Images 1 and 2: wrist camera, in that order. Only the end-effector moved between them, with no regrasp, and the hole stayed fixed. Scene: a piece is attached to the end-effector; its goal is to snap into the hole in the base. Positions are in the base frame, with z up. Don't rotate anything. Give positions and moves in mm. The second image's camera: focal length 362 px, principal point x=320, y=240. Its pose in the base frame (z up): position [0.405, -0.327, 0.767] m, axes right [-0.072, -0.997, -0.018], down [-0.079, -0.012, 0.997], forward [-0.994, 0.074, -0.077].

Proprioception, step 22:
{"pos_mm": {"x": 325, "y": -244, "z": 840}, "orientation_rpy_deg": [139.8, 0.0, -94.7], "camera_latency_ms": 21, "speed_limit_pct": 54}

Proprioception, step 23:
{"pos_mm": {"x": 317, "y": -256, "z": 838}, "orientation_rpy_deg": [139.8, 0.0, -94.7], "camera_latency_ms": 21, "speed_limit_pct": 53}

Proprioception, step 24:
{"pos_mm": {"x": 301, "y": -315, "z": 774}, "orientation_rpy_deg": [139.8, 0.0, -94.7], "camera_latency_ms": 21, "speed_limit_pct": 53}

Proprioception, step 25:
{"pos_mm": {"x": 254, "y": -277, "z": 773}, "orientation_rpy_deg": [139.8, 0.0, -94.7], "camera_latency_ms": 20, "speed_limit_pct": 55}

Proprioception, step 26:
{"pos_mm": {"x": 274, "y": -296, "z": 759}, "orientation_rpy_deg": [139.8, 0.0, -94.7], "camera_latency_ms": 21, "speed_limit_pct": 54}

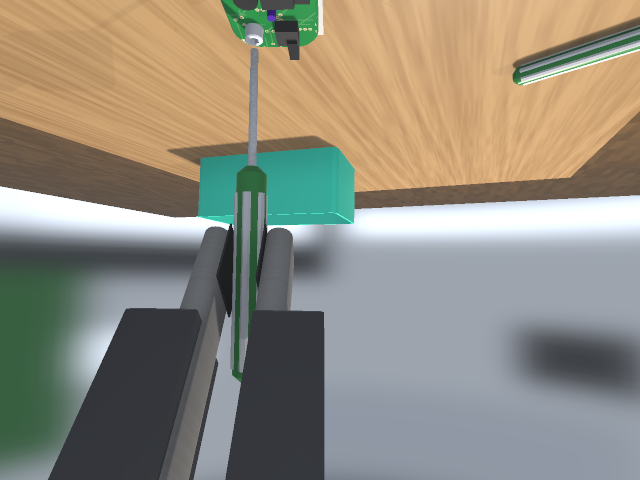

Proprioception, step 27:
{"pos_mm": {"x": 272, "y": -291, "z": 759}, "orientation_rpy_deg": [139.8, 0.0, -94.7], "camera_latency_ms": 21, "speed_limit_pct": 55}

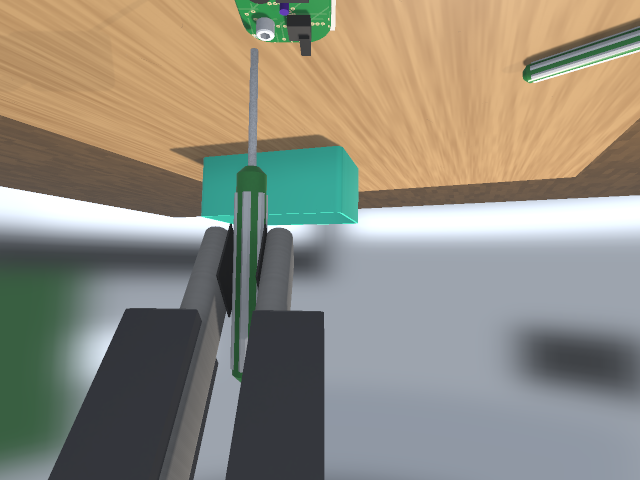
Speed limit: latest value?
55%

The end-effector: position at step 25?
{"x": 254, "y": -277, "z": 773}

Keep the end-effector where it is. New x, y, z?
{"x": 272, "y": -291, "z": 759}
